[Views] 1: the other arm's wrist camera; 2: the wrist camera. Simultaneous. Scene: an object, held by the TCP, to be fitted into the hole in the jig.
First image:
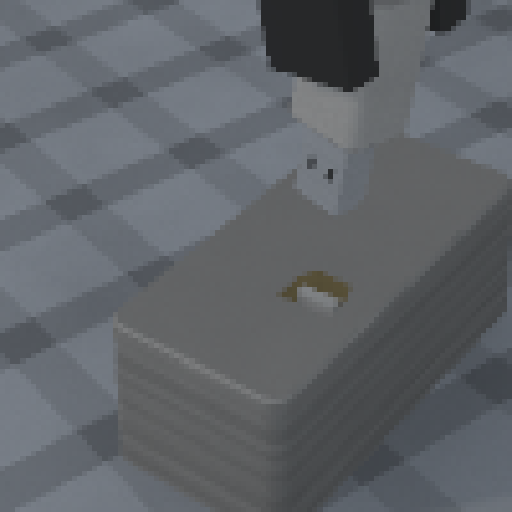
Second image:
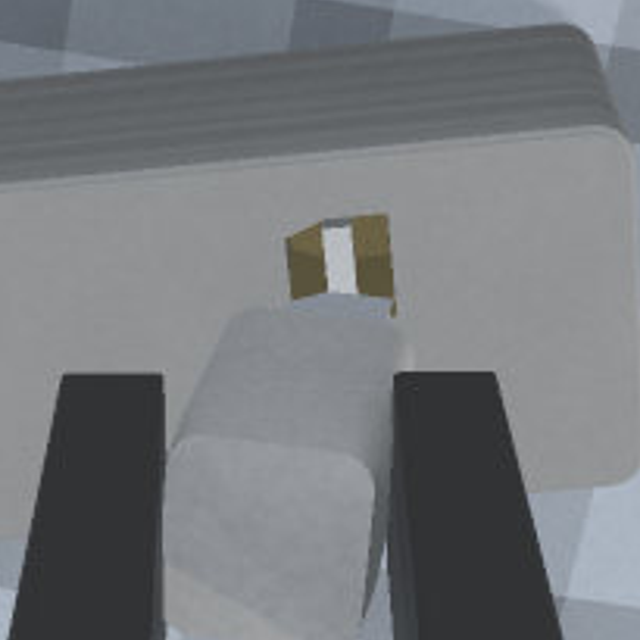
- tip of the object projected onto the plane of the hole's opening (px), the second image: (330, 248)
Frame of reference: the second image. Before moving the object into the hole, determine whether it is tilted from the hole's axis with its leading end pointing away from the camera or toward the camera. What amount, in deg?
away, 6°
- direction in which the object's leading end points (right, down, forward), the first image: [-0.15, 0.92, 0.37]
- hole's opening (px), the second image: (340, 270)
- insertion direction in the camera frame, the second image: [0.02, -0.44, 0.90]
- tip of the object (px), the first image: (332, 196)
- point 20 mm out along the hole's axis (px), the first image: (318, 176)
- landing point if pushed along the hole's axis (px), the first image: (331, 294)
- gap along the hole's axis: 17.1 mm
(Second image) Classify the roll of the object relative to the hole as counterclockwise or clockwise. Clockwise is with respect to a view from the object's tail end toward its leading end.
clockwise
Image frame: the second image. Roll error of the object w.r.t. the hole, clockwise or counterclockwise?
clockwise
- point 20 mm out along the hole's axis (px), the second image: (347, 387)
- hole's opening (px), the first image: (318, 291)
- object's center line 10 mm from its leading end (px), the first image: (344, 135)
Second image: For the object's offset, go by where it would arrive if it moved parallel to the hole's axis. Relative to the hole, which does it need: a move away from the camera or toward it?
away
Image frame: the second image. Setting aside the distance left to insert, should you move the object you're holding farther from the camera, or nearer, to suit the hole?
Farther
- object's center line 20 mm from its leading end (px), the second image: (296, 452)
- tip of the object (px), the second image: (334, 345)
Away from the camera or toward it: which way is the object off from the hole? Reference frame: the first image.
toward
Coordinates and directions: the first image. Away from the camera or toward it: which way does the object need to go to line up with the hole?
away
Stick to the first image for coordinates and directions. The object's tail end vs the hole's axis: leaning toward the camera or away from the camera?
away
